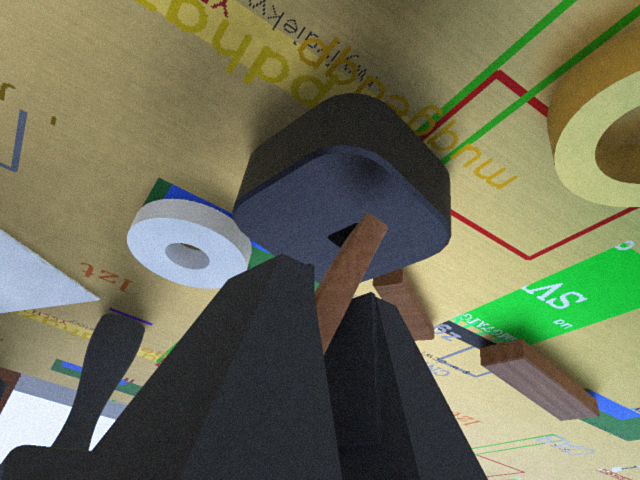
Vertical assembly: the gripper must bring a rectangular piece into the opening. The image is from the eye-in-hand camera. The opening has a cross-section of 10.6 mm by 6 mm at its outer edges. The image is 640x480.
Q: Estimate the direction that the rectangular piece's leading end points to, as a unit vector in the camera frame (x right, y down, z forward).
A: [0.38, -0.57, 0.73]
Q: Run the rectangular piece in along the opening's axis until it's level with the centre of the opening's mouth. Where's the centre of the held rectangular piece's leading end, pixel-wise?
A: x=369, y=209
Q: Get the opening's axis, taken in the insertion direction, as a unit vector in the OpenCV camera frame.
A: [0.14, -0.79, 0.59]
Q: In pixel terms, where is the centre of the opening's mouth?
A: x=349, y=235
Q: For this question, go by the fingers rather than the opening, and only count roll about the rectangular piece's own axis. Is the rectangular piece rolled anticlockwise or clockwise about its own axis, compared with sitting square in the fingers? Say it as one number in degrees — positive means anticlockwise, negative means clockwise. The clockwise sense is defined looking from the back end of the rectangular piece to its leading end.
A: 23
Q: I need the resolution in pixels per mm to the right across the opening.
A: 4.1
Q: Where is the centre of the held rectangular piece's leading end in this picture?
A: x=366, y=233
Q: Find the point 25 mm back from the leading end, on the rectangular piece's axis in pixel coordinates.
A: x=322, y=312
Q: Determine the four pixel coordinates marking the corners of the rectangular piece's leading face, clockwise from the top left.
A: x=367, y=211, x=389, y=227, x=365, y=254, x=345, y=240
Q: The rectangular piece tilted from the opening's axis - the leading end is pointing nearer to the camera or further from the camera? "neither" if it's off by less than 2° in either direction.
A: further
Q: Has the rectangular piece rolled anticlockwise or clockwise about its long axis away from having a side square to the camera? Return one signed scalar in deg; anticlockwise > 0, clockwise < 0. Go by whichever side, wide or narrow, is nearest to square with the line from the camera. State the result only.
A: -8
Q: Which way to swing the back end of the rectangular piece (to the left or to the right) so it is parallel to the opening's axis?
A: right
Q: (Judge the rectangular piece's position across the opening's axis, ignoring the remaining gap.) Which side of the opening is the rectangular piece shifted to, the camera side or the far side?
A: The camera side, 10.7 mm.
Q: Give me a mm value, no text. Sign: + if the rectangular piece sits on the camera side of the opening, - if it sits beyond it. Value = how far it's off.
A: 10.7
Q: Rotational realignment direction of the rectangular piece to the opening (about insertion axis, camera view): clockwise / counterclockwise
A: clockwise
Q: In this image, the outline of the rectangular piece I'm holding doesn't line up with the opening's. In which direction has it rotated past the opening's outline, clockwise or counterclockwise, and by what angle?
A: Counterclockwise, 23°.
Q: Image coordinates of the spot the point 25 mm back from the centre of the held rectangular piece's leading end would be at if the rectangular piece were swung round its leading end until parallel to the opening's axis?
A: x=355, y=340
